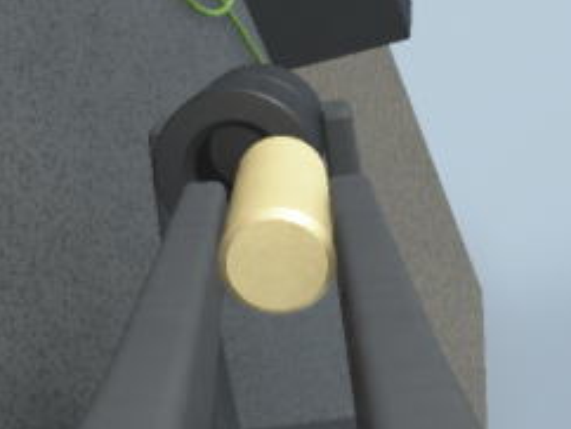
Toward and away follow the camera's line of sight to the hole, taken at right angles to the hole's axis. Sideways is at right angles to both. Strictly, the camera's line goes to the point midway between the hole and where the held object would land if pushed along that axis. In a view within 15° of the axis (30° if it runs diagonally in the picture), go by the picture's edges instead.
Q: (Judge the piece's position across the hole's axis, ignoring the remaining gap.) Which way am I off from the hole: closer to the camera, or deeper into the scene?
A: Closer to the camera.
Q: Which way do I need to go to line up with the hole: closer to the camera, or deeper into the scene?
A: Deeper into the scene.
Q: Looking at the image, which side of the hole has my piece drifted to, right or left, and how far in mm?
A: Right, 7 mm
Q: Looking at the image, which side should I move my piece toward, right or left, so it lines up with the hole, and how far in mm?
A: Left, 7 mm
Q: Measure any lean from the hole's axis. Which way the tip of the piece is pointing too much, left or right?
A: It points too much to the left.
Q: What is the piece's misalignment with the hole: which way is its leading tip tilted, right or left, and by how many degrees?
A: Left, 5 degrees
